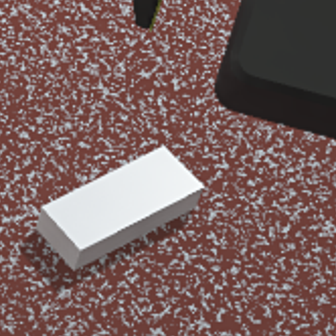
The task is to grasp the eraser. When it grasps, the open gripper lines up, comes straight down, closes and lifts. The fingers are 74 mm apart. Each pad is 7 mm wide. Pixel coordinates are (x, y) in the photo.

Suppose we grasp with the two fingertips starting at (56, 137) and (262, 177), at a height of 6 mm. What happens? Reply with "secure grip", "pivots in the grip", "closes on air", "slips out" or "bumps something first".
slips out
